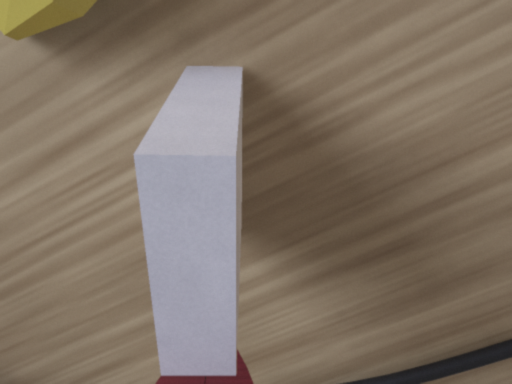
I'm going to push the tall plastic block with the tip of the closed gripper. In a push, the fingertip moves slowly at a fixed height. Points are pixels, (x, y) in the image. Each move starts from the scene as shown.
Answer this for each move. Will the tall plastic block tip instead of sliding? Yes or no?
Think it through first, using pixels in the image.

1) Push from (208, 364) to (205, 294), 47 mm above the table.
Center of mass: (207, 197)
The push is 47 mm up, and the edge of the base is 26 mm past the center of mass.
Tipping takes table friction over about 0.6, and most tables have less.
Answer: No

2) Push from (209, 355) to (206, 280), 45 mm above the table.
Center of mass: (207, 197)
The push is 45 mm up, and the edge of the base is 26 mm past the center of mass.
Tipping takes table friction over about 0.6, and most tables have less.
Answer: No
